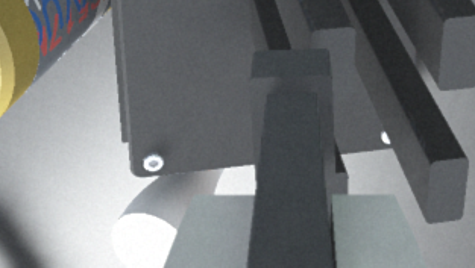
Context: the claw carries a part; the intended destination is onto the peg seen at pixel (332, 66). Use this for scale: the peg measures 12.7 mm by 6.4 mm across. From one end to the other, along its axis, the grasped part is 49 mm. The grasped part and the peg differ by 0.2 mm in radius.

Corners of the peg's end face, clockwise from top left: (311, 30), (355, 26), (352, 100), (309, 105)
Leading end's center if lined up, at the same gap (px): (340, 85)

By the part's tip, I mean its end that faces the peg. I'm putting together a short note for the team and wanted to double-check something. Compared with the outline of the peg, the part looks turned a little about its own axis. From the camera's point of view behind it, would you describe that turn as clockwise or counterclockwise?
Counterclockwise

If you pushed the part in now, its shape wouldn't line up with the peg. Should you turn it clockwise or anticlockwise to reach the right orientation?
Turn it clockwise.

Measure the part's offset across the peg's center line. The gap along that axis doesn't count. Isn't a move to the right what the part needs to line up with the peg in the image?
Yes

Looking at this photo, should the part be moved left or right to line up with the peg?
It should be moved right.
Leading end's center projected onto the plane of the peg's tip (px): (287, 84)
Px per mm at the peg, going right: 6.9
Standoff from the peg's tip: 0.5 cm
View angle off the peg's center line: 36 degrees

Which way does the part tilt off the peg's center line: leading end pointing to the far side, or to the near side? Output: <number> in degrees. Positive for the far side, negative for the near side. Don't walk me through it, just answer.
+11
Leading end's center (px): (293, 104)
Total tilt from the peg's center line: 14 degrees
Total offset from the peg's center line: 0.7 cm
